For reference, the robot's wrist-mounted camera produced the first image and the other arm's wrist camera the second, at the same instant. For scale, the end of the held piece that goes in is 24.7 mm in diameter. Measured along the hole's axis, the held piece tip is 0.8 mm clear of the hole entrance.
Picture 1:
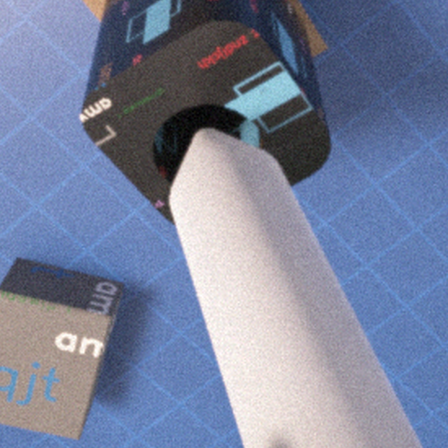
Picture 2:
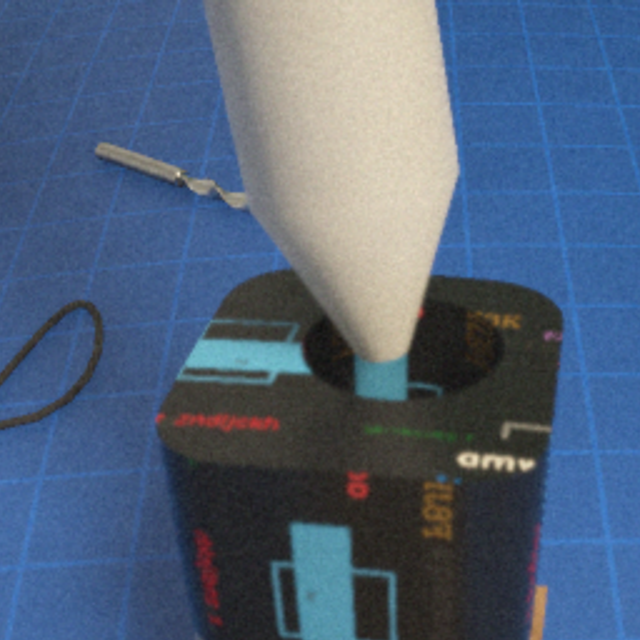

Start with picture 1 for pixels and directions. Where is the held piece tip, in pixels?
(206, 139)
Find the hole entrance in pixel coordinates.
(208, 151)
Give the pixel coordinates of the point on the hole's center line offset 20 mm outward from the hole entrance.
(209, 201)
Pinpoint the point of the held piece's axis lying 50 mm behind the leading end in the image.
(262, 275)
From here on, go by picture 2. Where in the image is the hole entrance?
(402, 344)
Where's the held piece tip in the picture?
(383, 351)
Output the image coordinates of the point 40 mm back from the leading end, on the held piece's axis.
(326, 41)
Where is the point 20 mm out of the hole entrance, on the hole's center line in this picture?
(402, 203)
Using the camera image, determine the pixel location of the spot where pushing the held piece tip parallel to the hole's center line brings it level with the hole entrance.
(383, 357)
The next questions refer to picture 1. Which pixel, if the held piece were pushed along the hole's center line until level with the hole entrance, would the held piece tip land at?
(206, 137)
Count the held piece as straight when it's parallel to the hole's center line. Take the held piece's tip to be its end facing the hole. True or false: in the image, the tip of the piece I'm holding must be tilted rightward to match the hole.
True
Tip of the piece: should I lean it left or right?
Right.
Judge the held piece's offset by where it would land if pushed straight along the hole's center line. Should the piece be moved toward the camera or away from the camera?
away from the camera
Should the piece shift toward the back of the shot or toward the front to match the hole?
Toward the back
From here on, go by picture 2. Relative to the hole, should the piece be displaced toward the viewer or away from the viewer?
Away from the viewer
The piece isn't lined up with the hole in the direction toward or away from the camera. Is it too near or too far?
Too near
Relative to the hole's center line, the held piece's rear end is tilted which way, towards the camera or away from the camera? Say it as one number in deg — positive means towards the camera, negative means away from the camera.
-8
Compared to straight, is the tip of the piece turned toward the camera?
Yes
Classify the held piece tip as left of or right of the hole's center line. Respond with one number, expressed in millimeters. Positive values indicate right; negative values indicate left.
-2.4
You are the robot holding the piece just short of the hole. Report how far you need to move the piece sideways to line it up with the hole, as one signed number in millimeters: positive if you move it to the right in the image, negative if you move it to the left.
+2.4 mm
